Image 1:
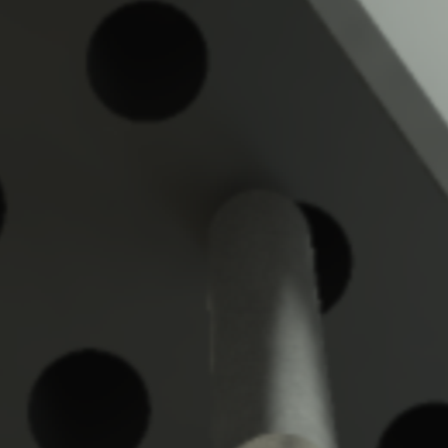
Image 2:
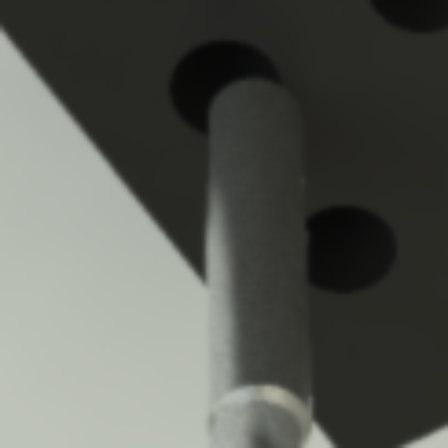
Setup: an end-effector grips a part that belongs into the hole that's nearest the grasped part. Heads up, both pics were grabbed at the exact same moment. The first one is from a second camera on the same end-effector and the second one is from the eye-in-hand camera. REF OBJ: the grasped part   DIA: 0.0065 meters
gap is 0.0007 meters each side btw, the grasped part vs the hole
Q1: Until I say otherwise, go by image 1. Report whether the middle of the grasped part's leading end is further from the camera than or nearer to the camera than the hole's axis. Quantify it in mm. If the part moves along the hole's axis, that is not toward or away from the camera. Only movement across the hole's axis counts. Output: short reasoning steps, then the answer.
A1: Image 1: leading end at (258, 236), hole at (291, 262)
Image 2: leading end at (255, 114), hole at (225, 89)
Let g be the gap along the axis, d the offset away from image 1's camera, and s the offset to the right in image 1
s ≈ -2.0 mm
In image 1 it looks -1.8 mm out along the axis: 0.38 g + 0.93 d + 0.01 s = -1.8
In image 2 it looks 1.6 mm out along the axis: 0.55 g - 0.83 d + 0.04 s = 1.6
Solving: g = 0.1 mm, d = -2.0 mm
Answer: nearer, 2.0 mm
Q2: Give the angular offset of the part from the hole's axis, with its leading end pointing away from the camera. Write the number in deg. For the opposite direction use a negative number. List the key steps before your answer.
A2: Leading end at (258, 236)
20 mm back along its center line: (269, 378)
If it were straight, that would be at (269, 378)
The difference has a component of 0.0 px further from the camera
At about 18.06 px/mm, that's 0.0 / 18.06 = 0.0 mm
Its back end leans asin(0.0 / 20) = 0° that way
Answer: 0
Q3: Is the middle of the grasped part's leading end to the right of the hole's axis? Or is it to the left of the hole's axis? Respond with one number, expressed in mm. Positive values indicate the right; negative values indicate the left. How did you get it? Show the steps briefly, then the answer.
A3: Leading end at (258, 236), hole at (291, 262)
Gap along the axis ≈ 0.2 mm
Pushed straight in, it lands at (258, 235)
Its miss has a component of 30.6 px to the left
Scale that way ≈ 15.67 px/mm
Offset = 30.6 / 15.67 = 2.0 mm
Answer: -2.0
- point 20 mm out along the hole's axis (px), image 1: (307, 408)
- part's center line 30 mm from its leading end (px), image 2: (259, 393)
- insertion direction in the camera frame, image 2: [-0.04, -0.77, 0.64]
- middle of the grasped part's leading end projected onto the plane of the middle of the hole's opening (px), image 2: (255, 113)
